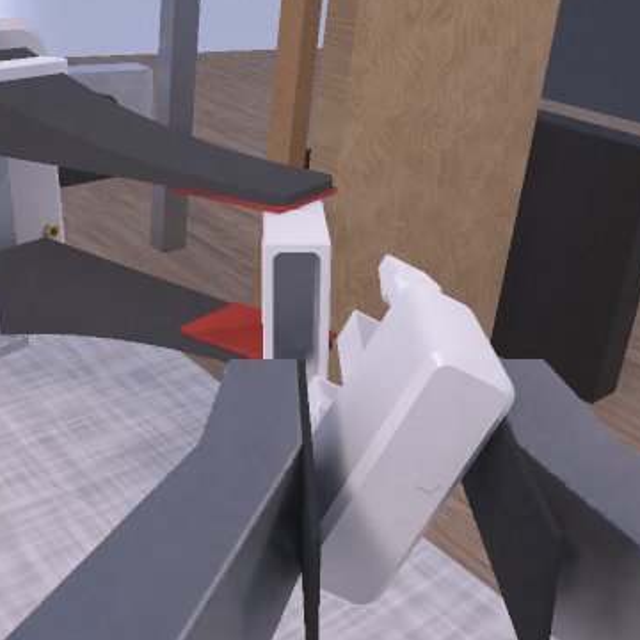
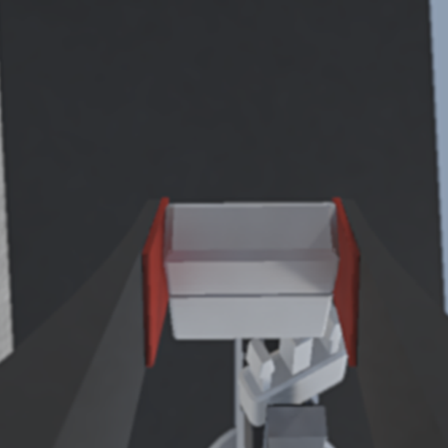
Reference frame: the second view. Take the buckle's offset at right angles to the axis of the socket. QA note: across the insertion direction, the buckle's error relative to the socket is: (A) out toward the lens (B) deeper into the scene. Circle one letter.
B
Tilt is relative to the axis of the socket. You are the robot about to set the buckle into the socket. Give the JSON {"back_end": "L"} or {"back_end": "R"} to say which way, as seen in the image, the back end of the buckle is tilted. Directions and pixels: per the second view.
{"back_end": "R"}
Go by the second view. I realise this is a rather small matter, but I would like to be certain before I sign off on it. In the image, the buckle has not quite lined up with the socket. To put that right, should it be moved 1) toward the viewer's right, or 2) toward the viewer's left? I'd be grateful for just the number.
2
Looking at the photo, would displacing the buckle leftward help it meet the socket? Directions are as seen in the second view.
Yes
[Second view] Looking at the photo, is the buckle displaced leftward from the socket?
No
